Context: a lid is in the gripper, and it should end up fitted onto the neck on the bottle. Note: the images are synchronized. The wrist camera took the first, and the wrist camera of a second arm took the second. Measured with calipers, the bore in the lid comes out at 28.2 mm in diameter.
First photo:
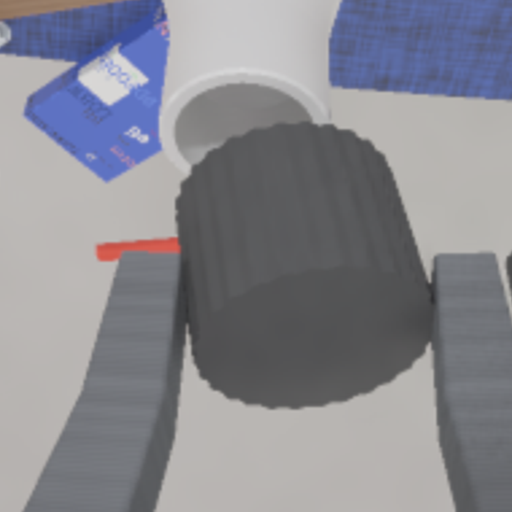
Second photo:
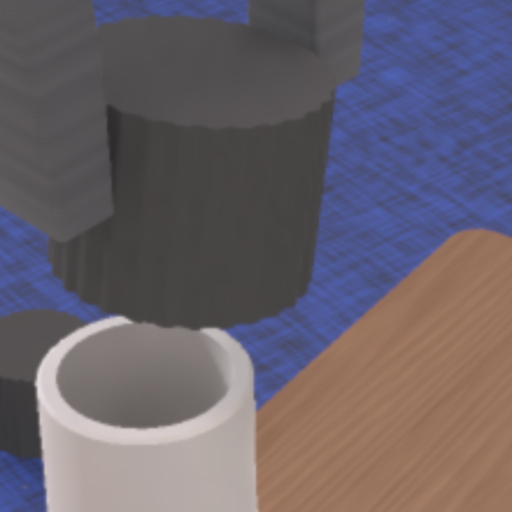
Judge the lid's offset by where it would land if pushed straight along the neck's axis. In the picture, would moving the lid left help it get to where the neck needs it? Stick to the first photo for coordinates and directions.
Yes

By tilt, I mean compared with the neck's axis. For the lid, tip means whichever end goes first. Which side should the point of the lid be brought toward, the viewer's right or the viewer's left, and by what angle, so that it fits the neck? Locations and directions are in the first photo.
The viewer's right, 9°

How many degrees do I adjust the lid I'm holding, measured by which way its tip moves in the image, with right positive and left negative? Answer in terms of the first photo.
9°
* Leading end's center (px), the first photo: (285, 202)
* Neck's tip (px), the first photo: (245, 136)
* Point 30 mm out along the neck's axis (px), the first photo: (239, 288)
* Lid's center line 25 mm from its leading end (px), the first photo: (316, 340)
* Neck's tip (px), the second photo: (145, 373)
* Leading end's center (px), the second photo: (180, 263)
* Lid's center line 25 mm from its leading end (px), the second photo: (198, 74)
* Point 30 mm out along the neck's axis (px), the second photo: (133, 167)
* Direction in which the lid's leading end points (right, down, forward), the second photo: [-0.11, 0.86, 0.51]
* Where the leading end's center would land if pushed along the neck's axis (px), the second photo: (183, 353)
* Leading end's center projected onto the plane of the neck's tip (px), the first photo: (285, 137)
